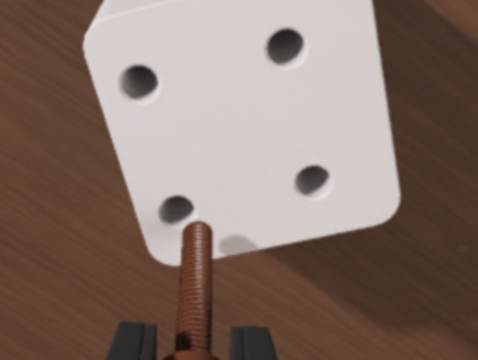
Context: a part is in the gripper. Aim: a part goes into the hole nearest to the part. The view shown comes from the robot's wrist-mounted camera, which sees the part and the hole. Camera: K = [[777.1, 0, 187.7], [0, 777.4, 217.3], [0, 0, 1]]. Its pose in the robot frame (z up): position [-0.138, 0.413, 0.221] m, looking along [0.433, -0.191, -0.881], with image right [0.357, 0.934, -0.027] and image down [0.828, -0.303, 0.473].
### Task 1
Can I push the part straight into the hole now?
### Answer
No. Tilt the part's back end 9 degrees towards the camera, pivoting on its leading end. Move the part 5 mm left and 2 mm towards the camera. Then guide it straight in.
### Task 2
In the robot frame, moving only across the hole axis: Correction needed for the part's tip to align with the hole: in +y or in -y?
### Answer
-y
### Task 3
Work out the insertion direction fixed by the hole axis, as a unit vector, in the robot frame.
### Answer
[0.00, 0.00, -1.00]
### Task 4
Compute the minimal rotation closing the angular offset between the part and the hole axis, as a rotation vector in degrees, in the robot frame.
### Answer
[-4, -8, 0]
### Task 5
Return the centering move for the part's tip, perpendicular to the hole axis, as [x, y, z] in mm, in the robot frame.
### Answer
[-4.4, -3.9, 0.0]
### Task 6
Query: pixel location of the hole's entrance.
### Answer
(177, 212)
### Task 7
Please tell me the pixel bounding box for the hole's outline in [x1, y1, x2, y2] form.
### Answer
[160, 197, 194, 227]
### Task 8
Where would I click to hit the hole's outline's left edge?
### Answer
(160, 211)
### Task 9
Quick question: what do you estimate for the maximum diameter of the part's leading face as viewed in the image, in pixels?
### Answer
30 px
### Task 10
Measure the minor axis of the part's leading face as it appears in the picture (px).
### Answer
24 px
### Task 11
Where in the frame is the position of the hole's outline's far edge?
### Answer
(177, 227)
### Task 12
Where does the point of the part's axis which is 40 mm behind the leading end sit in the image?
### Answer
(192, 349)
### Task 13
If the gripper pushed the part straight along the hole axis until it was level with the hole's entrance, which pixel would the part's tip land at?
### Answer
(198, 221)
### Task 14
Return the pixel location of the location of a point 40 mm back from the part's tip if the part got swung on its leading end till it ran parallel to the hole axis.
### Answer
(194, 326)
